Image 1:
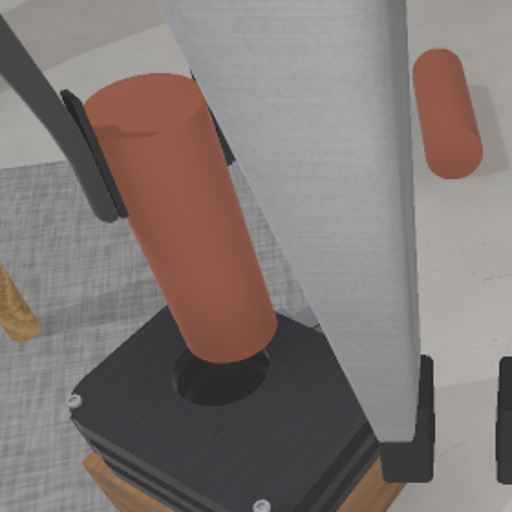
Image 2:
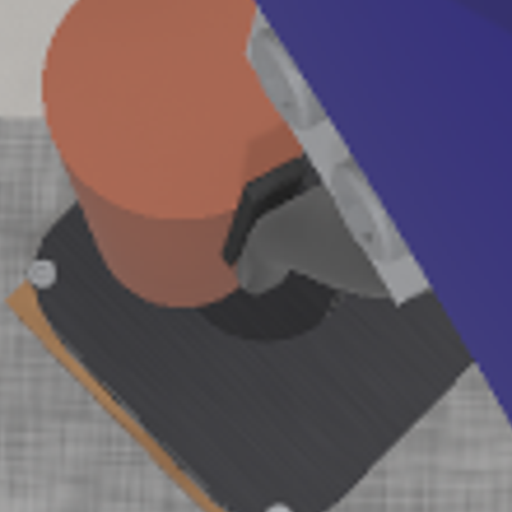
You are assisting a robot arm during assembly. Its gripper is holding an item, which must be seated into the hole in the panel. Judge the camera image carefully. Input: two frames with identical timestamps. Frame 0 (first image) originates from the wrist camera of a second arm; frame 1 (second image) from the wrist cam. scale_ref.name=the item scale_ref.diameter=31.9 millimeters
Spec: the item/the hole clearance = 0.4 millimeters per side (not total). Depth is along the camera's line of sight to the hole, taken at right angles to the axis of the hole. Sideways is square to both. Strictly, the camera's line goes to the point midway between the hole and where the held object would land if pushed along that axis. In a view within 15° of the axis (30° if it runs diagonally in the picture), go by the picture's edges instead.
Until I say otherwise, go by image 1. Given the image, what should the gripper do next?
Move the item 7.9 mm left and 13.9 mm to the near side. Then push it straight in.
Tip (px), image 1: (231, 329)
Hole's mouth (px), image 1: (221, 368)
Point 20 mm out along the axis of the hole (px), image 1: (205, 327)
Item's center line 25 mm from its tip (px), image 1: (210, 274)
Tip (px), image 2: (182, 219)
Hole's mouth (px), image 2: (264, 252)
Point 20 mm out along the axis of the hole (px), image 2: (275, 229)
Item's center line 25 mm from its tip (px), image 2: (181, 190)
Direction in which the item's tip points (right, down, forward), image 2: [0.07, 0.14, 0.99]
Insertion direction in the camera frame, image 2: [0.04, 0.17, 0.98]
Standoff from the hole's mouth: 2.3 mm
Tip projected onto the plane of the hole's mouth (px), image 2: (182, 222)
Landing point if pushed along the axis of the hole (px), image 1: (233, 333)
